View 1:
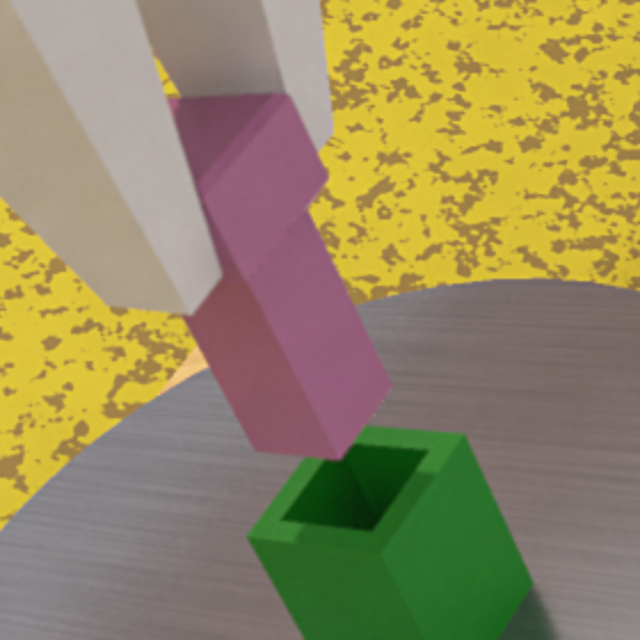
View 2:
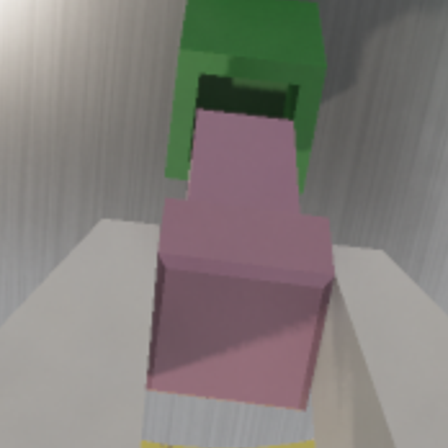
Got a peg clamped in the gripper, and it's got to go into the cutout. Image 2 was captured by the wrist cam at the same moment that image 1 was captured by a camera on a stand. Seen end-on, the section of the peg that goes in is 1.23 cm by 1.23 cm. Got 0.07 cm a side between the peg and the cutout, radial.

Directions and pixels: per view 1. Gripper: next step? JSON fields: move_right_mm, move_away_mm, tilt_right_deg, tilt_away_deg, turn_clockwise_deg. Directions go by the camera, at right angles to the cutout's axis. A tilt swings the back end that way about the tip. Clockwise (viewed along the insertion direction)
{"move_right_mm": -0.4, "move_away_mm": -0.2, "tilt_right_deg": 0, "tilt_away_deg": 0, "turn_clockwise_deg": 0}
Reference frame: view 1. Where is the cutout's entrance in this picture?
(354, 485)
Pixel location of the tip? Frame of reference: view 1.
(326, 424)
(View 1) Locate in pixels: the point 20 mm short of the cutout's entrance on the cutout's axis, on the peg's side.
(287, 355)
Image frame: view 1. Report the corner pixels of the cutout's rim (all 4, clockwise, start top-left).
(337, 441), (430, 449), (372, 532), (279, 520)
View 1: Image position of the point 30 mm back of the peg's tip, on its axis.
(219, 215)
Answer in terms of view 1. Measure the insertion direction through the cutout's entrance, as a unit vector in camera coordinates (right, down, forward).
[0.42, 0.70, 0.57]
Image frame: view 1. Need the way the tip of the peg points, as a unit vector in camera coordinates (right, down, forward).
[0.42, 0.70, 0.57]
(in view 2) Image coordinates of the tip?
(239, 154)
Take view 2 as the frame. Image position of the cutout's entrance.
(242, 124)
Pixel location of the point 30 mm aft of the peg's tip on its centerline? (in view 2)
(235, 284)
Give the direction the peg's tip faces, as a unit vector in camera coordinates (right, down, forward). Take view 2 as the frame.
[0.09, -0.48, 0.87]
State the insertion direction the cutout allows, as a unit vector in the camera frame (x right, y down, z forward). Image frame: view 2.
[0.09, -0.48, 0.87]
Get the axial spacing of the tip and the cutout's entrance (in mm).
9.3 mm
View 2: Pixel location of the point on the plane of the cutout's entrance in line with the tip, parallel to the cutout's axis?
(239, 123)
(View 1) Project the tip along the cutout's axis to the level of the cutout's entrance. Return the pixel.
(356, 483)
